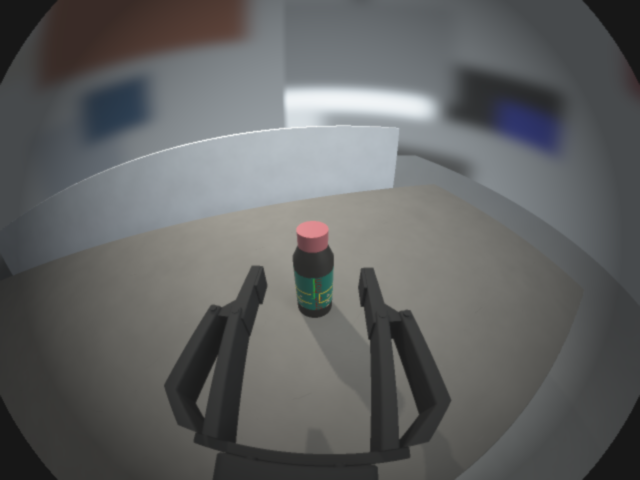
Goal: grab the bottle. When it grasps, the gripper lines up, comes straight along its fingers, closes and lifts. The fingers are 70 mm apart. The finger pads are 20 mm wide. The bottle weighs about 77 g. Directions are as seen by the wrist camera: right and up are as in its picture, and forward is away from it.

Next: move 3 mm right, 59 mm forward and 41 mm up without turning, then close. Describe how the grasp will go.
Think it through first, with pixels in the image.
Open fingertips: [282, 226] and [351, 226]
Their height above the table: 89 mm
Way in: clear.
The fingers overlap it by 42 mm from their tips.
Width at the pads: 28 mm
Once gripped, the pads press on it about 25° from head-on.
Weight: about 77 g
Center of mass: [313, 276]
The pads can hold that.
Answer: It's held firmly, and lifts cleanly.

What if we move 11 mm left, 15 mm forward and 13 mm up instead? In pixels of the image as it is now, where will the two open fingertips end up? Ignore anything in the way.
[257, 257] and [342, 258]

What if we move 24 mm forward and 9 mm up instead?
[272, 261] and [354, 262]

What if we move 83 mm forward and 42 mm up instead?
[283, 226] and [346, 227]

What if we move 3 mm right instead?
[269, 276] and [363, 277]
